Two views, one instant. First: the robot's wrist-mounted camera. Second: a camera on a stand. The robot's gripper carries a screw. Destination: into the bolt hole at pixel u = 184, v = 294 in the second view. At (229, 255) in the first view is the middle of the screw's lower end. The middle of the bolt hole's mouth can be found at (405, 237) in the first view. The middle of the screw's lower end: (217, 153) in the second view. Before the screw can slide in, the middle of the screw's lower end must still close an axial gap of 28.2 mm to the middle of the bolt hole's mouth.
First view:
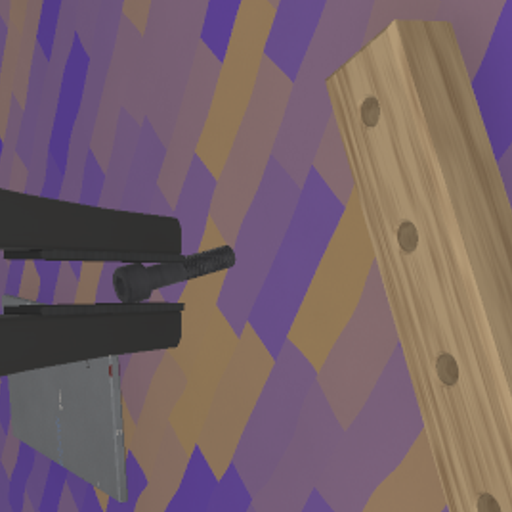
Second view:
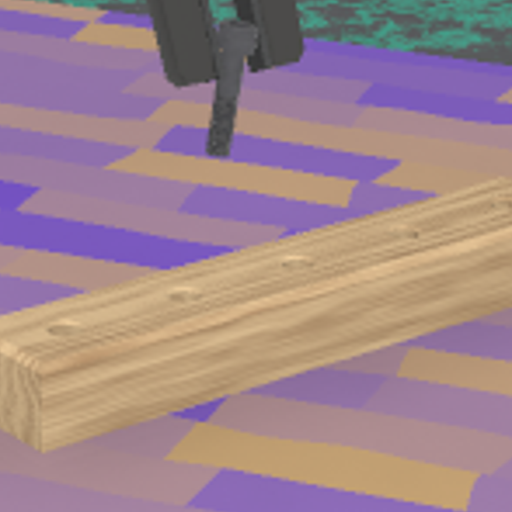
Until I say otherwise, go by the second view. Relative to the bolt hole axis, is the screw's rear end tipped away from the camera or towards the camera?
Away
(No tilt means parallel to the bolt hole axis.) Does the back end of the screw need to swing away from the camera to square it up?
No
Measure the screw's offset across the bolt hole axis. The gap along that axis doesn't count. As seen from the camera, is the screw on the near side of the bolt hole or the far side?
near
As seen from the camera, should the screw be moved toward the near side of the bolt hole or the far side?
far
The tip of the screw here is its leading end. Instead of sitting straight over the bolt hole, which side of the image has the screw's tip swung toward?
Left
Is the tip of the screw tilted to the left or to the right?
The tip is tilted to the left.
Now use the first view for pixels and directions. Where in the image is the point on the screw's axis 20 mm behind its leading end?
(124, 285)
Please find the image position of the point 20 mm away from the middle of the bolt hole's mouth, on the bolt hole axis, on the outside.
(311, 247)
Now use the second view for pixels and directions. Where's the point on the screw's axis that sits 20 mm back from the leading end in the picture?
(237, 29)
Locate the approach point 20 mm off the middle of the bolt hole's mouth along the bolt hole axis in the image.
(186, 177)
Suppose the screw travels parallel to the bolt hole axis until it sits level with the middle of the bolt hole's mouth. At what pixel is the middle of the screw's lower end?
(214, 322)
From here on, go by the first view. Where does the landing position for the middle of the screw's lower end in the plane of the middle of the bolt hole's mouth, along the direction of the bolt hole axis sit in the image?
(360, 241)
